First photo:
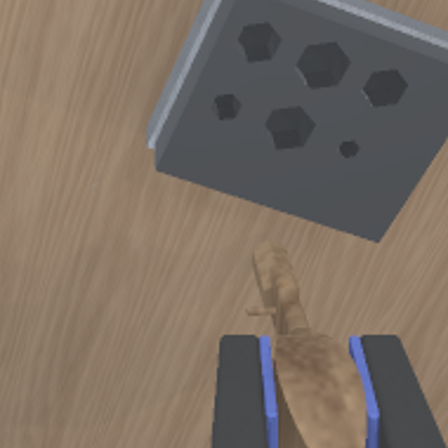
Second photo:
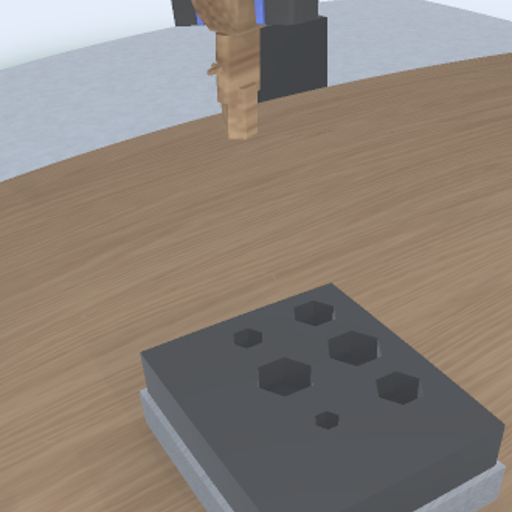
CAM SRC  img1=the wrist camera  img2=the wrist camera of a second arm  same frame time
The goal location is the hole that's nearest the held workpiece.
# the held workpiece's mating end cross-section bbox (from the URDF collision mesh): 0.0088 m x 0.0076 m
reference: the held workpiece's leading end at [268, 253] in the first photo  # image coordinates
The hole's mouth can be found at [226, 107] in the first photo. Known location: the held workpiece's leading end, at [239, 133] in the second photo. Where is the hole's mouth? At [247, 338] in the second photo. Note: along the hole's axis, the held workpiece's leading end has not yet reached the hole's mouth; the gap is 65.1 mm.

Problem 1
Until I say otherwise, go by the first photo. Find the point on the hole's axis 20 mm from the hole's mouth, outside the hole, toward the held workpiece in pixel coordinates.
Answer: [233, 142]
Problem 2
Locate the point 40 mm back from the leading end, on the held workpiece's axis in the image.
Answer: [317, 412]
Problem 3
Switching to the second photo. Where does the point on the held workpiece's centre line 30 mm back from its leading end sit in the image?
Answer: [237, 17]
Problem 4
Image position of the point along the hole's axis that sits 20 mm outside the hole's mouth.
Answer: [243, 281]
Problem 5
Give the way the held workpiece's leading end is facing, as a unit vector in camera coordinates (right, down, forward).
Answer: [-0.03, 0.71, 0.70]
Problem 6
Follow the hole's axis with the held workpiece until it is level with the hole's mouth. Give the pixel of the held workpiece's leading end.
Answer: [253, 342]
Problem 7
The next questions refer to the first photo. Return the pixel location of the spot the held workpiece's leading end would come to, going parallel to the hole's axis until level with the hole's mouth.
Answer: [234, 108]
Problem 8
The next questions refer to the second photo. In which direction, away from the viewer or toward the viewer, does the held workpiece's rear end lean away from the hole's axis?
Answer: Toward
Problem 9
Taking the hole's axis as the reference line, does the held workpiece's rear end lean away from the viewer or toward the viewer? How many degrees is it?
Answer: Toward, 3°
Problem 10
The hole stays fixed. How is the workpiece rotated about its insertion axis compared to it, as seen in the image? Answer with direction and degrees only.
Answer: counterclockwise 24 degrees
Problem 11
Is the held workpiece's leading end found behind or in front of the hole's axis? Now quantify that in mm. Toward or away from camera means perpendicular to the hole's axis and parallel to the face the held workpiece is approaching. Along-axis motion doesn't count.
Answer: In front, 2.3 mm
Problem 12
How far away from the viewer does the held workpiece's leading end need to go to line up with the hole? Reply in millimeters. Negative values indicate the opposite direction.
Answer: 2.3
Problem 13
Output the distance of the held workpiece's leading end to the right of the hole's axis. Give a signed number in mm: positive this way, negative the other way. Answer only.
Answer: 1.6
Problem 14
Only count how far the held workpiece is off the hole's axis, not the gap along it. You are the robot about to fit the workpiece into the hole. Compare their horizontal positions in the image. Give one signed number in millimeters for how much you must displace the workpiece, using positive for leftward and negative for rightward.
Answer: +1.6 mm
